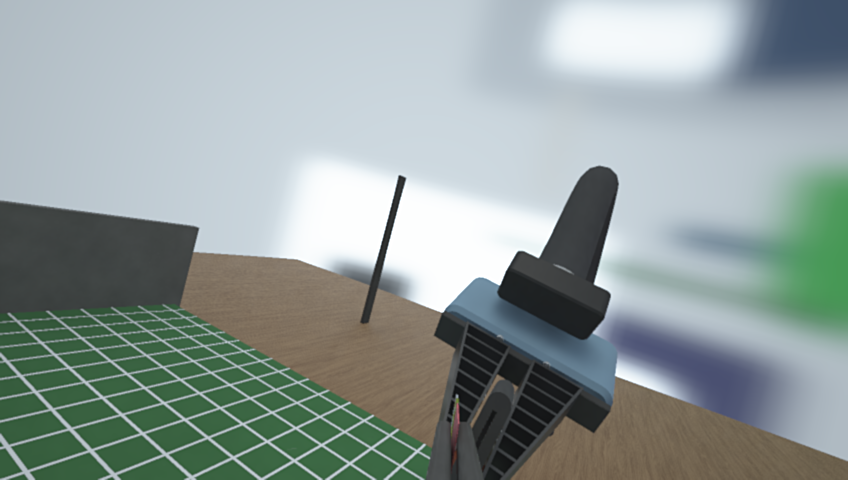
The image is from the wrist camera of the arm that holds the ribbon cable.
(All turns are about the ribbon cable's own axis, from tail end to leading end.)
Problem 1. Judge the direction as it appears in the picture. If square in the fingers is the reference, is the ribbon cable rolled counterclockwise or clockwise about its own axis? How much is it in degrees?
Clockwise, 9°
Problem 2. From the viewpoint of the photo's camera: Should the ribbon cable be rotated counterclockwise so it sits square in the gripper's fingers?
Yes
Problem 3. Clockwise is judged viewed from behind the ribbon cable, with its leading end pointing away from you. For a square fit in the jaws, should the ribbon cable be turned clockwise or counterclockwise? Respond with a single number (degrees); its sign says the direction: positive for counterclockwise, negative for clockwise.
9
